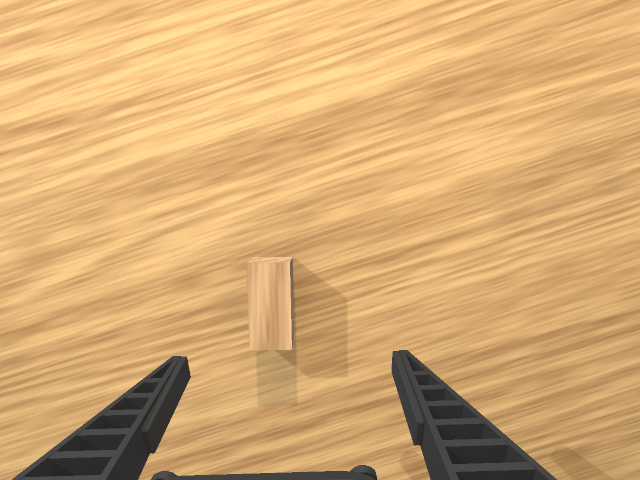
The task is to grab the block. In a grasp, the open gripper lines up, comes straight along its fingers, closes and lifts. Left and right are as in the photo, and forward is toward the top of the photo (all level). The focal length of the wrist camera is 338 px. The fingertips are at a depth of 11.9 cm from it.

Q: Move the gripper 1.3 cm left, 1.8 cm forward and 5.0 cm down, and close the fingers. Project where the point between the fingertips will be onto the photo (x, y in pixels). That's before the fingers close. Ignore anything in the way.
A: (272, 282)

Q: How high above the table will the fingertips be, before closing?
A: 1.2 cm

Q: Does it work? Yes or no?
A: Yes

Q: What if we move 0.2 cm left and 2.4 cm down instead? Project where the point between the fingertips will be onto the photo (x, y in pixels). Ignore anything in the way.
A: (291, 337)

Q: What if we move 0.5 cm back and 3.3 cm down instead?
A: (296, 341)

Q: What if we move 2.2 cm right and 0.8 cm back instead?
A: (352, 383)

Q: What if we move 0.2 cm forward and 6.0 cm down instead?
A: (299, 307)

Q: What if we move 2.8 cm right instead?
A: (369, 363)

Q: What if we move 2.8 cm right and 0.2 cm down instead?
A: (368, 360)
